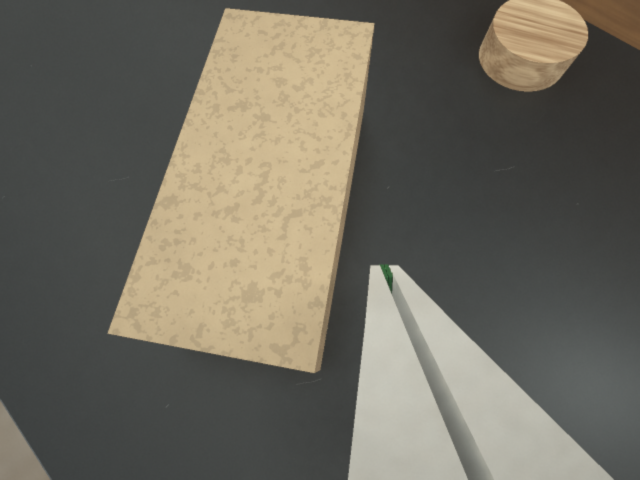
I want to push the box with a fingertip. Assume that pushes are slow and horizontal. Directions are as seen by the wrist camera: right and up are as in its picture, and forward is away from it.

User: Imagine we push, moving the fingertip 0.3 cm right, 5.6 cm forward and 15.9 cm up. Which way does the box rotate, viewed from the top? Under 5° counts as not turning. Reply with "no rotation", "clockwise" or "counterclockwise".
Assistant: no rotation

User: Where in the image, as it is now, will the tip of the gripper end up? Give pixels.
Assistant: (372, 17)

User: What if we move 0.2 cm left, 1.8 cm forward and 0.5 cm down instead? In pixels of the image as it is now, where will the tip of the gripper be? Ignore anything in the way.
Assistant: (373, 279)

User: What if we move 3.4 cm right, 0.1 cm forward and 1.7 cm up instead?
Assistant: (452, 237)

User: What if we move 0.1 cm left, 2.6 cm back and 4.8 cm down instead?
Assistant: (393, 395)

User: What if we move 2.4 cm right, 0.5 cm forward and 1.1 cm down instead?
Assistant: (428, 295)

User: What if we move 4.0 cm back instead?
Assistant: (402, 284)

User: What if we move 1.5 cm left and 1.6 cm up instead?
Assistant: (353, 240)
